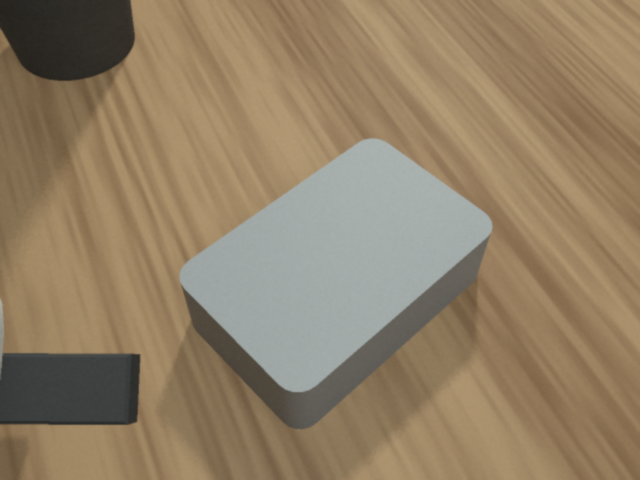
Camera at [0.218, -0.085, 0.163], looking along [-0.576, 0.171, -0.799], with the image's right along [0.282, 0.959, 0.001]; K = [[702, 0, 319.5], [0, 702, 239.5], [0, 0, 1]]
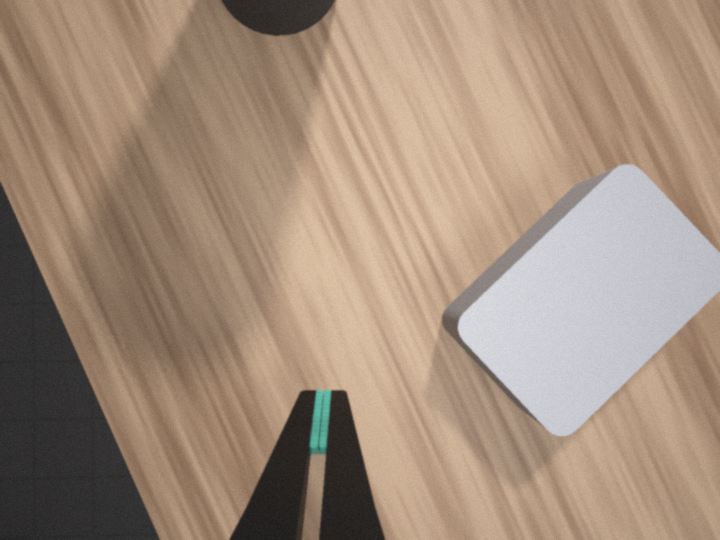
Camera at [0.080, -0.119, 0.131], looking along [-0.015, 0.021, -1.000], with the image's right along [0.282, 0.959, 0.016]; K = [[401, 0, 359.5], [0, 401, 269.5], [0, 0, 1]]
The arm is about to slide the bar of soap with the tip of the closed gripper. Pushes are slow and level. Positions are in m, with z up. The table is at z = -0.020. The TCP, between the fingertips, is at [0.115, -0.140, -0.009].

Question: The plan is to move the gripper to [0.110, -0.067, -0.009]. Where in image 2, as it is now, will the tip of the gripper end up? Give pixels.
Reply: [518, 318]

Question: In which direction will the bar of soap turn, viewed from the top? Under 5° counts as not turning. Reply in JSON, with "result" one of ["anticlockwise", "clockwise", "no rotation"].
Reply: {"result": "no rotation"}
